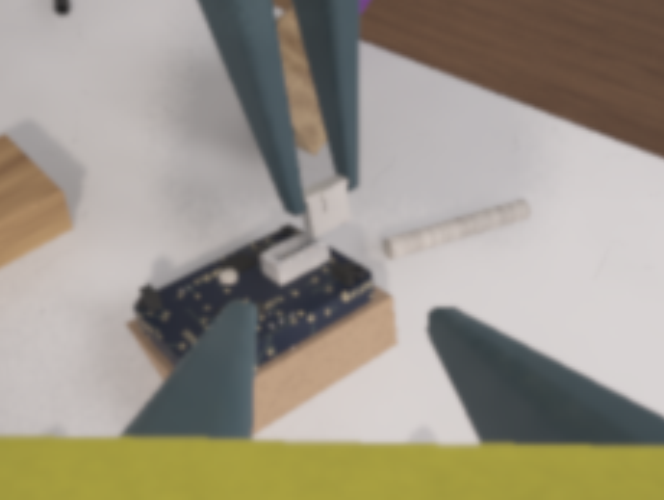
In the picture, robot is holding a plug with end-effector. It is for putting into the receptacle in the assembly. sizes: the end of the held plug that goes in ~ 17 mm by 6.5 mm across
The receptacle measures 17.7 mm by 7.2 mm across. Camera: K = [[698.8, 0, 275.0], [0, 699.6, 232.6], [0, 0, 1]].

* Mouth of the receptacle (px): (293,247)

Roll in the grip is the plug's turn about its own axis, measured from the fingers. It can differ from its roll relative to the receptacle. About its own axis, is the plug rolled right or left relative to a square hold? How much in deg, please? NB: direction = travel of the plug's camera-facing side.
Hard to tell from this view: somewhere between 10.0° left and 19.0° right. A closer look or another angle would help.
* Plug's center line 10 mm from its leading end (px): (324,202)

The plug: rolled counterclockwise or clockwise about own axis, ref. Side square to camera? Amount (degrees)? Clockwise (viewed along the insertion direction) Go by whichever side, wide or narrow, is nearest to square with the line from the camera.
Hard to tell from this view: somewhere between 23.0° counterclockwise and 51.0° counterclockwise. A closer look or another angle would help.
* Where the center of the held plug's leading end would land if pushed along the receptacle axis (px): (328,228)

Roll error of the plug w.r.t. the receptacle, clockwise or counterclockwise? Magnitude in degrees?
Can't tell exactly from this view: probably between 14.0° clockwise and 14.0° counterclockwise. A closer look or another angle would help.
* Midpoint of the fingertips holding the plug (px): (323,200)
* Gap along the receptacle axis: 1.0 mm

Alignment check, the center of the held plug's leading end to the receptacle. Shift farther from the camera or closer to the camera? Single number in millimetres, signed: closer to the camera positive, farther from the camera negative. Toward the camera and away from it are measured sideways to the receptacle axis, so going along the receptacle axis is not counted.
9.6
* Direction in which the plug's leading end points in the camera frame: [0.19, 0.85, 0.48]
